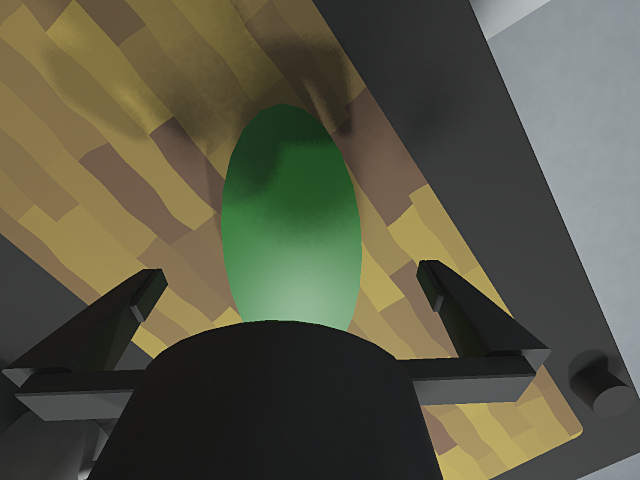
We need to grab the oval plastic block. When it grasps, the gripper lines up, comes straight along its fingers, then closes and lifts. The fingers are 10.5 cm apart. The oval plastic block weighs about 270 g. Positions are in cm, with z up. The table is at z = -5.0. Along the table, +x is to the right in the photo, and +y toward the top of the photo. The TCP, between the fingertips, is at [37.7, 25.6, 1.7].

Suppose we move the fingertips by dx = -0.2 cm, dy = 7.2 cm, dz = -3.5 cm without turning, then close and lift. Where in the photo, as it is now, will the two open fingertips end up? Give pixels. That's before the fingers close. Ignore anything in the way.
[173, 98] and [403, 93]

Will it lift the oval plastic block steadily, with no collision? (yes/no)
no

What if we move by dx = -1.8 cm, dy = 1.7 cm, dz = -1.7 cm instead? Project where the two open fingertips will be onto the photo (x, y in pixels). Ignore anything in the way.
[139, 226] and [370, 220]

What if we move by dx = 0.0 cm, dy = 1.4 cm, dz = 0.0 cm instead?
[159, 244] and [421, 236]

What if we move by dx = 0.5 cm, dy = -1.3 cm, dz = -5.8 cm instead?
[223, 254] and [389, 249]

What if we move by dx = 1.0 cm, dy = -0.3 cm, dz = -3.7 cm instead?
[219, 250] and [410, 244]

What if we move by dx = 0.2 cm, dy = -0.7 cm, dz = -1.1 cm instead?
[184, 279] and [411, 271]

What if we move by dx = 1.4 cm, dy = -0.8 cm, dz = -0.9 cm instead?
[209, 283] and [438, 276]
